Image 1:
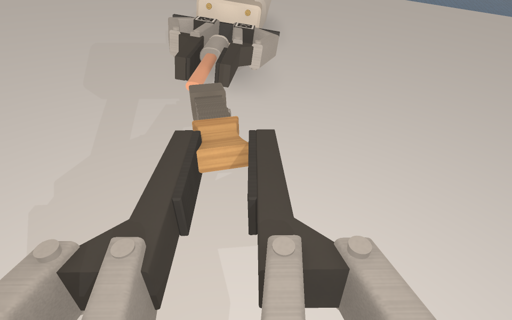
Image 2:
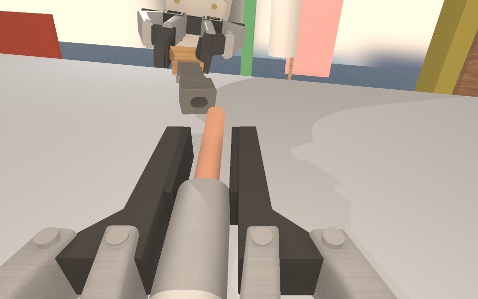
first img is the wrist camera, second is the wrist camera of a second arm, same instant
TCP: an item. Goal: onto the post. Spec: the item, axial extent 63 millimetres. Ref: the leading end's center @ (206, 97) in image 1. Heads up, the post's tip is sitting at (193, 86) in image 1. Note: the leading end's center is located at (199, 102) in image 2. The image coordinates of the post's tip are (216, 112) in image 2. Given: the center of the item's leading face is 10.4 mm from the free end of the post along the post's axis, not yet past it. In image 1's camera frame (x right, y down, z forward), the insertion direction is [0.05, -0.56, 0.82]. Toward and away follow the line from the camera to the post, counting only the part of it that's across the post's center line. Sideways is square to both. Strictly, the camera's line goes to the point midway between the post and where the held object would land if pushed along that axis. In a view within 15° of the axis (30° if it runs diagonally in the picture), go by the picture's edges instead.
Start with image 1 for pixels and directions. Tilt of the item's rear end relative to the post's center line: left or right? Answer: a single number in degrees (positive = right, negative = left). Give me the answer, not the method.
+12
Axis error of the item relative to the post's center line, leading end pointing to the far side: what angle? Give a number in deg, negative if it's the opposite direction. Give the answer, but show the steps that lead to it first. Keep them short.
Leading end at (206, 97)
50 mm back along its center line: (220, 141)
If it were straight, that would be at (180, 151)
The difference has a component of 23.8 px to the near side
At about 2.22 px/mm, that's 23.8 / 2.22 = 10.7 mm
Its rear end leans asin(10.7 / 50) = 12° that way, so its leading end points to the far side
So: +12
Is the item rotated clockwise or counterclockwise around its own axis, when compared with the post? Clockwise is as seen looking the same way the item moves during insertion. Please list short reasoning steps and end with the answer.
Across its leading end, its midline runs from (190, 98) to (222, 95)
Matched to the post, that would run from (190, 96) to (222, 97)
So it's rolled about 9° counterclockwise
So: Counterclockwise
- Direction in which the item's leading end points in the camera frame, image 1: [-0.24, -0.49, 0.84]
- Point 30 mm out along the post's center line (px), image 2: (220, 87)
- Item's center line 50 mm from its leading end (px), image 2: (185, 61)
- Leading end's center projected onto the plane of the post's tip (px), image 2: (196, 112)
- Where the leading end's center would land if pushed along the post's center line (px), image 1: (210, 89)
